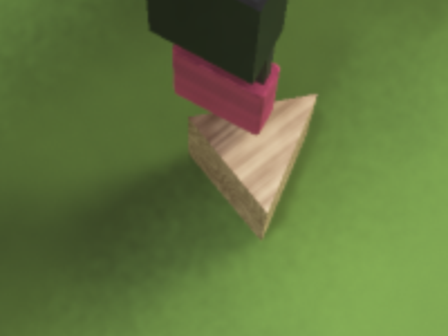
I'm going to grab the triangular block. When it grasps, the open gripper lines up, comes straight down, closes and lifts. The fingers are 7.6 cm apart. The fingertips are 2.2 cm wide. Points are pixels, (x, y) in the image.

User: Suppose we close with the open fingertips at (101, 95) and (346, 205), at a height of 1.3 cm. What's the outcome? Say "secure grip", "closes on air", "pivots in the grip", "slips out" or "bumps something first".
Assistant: secure grip
